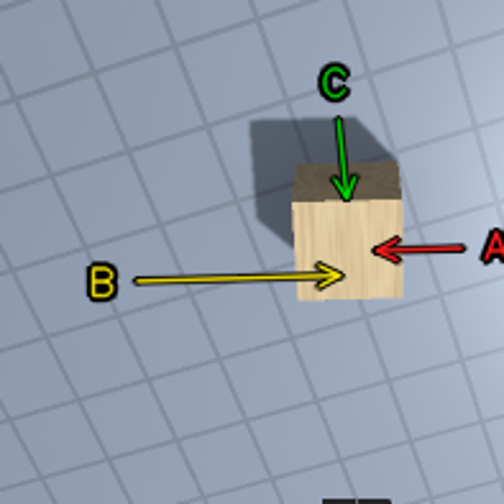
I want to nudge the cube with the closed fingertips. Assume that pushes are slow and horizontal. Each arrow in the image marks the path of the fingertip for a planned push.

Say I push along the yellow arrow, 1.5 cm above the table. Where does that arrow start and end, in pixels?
From (136, 281) to (339, 275)

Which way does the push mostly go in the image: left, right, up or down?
right

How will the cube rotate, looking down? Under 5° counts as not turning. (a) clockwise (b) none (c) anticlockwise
c
